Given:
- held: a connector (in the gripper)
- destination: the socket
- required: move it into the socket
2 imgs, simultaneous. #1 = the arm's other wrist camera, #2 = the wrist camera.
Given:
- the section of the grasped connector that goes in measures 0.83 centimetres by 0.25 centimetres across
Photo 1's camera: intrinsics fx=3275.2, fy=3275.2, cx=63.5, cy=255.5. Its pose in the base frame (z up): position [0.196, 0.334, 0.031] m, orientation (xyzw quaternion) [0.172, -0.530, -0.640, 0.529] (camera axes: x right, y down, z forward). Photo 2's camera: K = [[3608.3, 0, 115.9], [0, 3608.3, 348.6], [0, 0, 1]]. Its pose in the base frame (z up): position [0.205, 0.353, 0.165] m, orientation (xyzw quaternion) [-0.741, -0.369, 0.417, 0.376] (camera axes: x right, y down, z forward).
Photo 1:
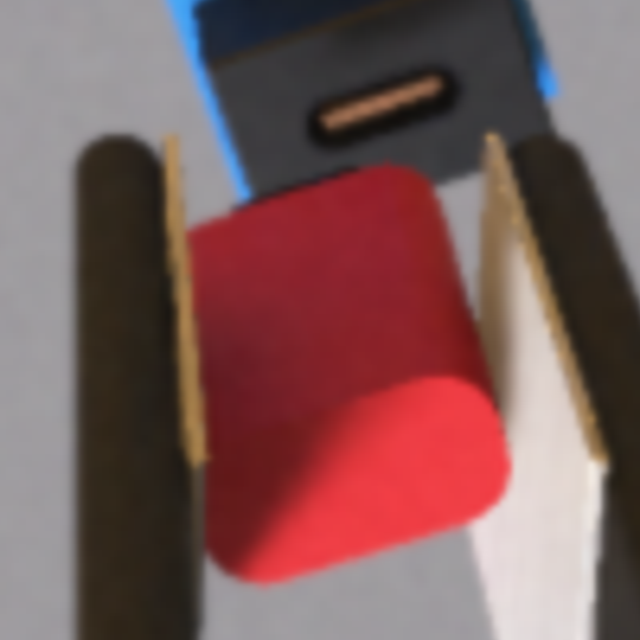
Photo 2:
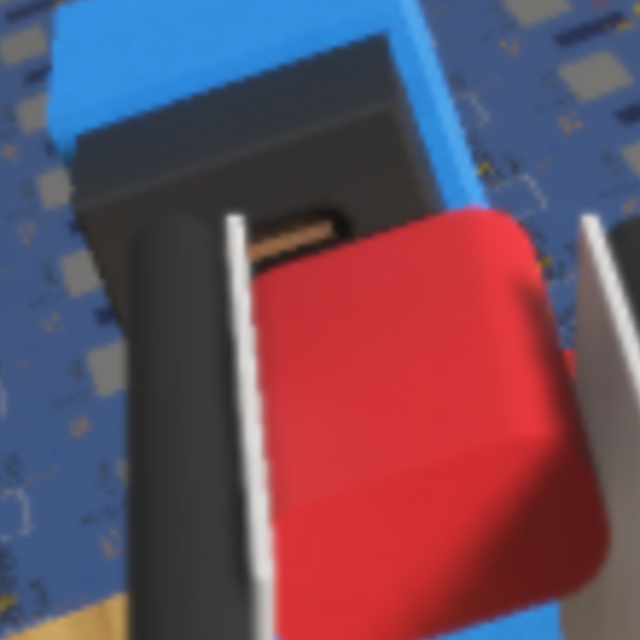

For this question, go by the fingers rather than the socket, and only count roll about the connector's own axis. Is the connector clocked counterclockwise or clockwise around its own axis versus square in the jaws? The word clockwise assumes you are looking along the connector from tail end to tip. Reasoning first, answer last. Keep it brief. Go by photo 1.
Across its tip, its midline runs from (228, 226) to (372, 179)
Square in the fingers, that would run from (224, 202) to (376, 202)
So it's rolled about 20° counterclockwise
So: counterclockwise

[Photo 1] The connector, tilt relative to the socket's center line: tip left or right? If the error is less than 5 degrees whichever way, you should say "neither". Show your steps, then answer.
Tip at (300, 202)
30 mm back along its center line: (344, 455)
If it were straight, that would be at (354, 455)
The difference has a component of 10.1 px left
At about 22.01 px/mm, that's 10.1 / 22.01 = 0.5 mm
Its tail end leans asin(0.5 / 30) = 1° that way, so its tip points right
So: neither

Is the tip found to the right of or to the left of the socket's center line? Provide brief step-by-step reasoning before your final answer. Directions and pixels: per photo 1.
Tip at (300, 202), socket at (382, 108)
Gap along the axis ≈ 6.7 mm
Pushed straight in, it lands at (290, 156)
Its miss has a component of 101.2 px left
Scale that way ≈ 18.04 px/mm
Offset = 101.2 / 18.04 = 5.6 mm
So: left

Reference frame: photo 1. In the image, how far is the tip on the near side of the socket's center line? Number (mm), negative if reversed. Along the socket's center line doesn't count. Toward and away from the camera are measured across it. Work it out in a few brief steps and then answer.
Photo 1: tip at (300, 202), socket at (382, 108)
Photo 2: tip at (377, 251), socket at (269, 253)
Let g be the gap along the axis, d the offset away from photo 1's camera, and s the offset to the right in photo 1
s ≈ -5.6 mm
In photo 1 it looks 3.6 mm out along the axis: 0.37 g + 0.93 d + 0.04 s = 3.6
In photo 2 it looks 0.2 mm out along the axis: 0.38 g - 0.91 d + 0.17 s = 0.2
Solving: g = 6.6 mm, d = 1.5 mm
So: -1.5

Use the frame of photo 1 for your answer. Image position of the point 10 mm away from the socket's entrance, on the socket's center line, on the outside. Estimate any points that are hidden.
(402, 175)

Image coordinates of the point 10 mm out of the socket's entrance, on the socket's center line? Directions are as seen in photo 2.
(274, 331)

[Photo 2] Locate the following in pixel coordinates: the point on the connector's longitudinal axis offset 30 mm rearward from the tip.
(425, 524)

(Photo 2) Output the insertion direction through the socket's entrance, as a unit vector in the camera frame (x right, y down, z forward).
[0.02, -0.40, 0.92]

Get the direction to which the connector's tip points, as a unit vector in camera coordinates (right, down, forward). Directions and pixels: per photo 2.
[0.00, -0.40, 0.92]

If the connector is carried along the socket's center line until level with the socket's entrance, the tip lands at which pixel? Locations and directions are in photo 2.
(370, 201)
